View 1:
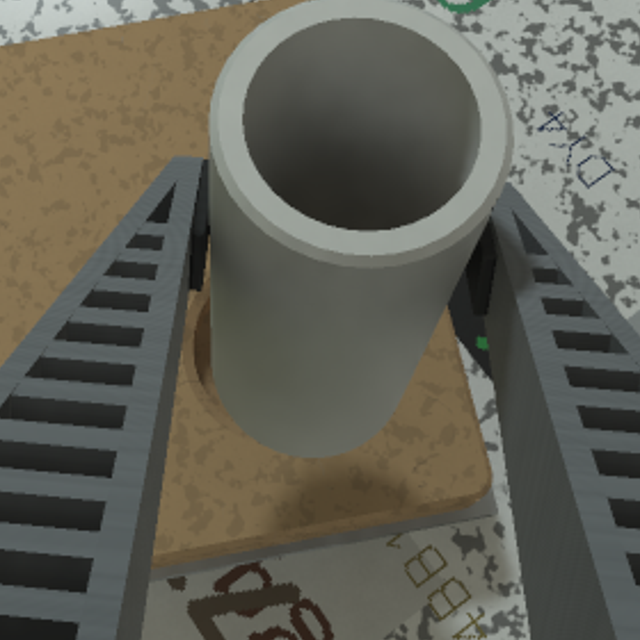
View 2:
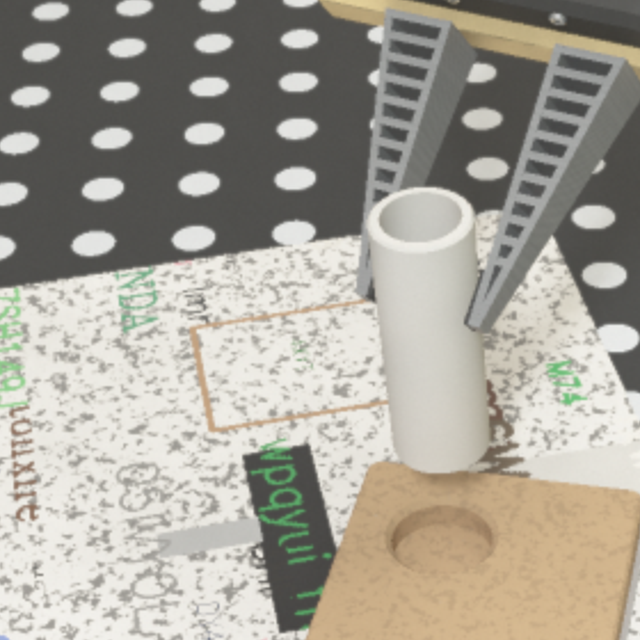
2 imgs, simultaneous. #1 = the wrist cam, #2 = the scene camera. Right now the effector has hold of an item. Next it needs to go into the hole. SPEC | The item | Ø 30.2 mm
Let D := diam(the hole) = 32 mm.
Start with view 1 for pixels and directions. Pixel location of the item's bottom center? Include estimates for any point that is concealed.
x=308, y=359
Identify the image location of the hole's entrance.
x=282, y=344
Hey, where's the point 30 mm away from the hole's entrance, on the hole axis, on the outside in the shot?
x=288, y=300
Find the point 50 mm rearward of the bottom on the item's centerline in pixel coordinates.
x=333, y=245
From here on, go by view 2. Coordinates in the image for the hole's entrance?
x=441, y=534
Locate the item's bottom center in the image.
x=441, y=439
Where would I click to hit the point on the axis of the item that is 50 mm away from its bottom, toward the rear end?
x=429, y=314
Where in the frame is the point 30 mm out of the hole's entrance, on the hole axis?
x=438, y=462
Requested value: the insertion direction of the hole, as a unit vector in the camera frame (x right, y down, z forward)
[0.04, 0.77, 0.63]
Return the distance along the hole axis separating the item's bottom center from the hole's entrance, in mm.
30.9 mm
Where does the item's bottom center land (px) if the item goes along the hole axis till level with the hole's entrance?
x=444, y=513
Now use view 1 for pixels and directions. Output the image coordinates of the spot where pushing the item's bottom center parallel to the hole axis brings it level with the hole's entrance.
x=299, y=398
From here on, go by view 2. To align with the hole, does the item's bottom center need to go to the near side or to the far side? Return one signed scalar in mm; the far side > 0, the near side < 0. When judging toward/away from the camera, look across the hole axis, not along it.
-9.9
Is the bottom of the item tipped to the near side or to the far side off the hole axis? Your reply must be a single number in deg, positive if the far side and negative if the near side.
3
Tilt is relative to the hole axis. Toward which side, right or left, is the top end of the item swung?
left
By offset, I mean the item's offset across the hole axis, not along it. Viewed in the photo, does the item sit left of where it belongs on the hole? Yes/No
No
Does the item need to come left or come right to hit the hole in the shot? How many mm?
Left, 1.3 mm
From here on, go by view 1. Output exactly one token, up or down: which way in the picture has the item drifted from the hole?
down
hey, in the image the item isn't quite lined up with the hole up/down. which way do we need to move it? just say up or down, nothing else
up
